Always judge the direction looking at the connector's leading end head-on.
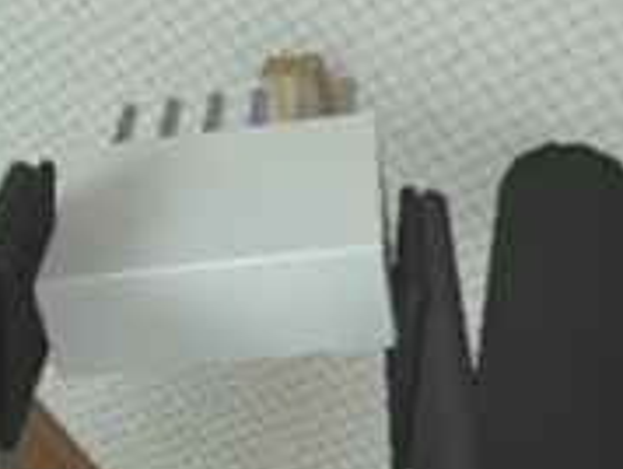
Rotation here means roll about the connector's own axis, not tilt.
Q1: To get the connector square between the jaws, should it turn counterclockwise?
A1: Yes
